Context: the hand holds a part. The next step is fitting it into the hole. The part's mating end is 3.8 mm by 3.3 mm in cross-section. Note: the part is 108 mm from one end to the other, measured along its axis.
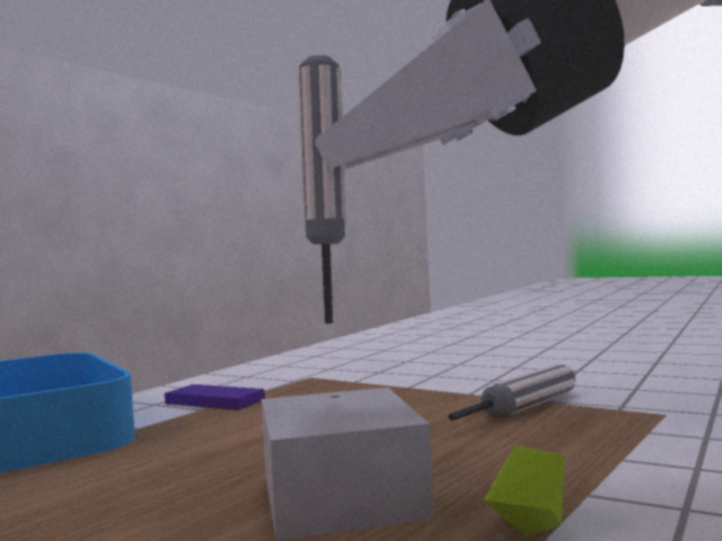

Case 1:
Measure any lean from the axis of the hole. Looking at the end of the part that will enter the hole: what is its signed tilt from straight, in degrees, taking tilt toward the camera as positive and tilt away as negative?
2°
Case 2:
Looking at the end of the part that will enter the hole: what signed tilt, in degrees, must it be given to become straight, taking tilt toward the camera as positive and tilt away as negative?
-2°
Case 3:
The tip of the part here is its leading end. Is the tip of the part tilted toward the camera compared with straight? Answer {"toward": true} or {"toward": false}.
{"toward": true}
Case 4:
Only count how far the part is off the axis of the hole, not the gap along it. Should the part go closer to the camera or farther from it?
Closer
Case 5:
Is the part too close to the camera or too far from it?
Too far
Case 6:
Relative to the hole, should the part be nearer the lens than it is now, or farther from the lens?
Nearer
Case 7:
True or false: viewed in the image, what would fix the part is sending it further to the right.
True
